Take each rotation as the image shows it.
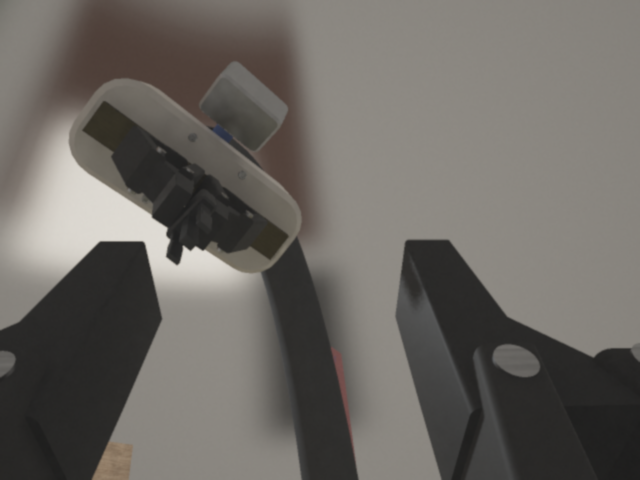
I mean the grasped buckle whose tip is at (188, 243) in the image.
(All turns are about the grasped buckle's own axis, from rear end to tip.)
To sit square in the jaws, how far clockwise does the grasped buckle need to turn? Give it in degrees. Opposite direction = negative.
-6.2
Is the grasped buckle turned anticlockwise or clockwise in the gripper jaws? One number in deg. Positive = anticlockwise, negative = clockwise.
-6.2
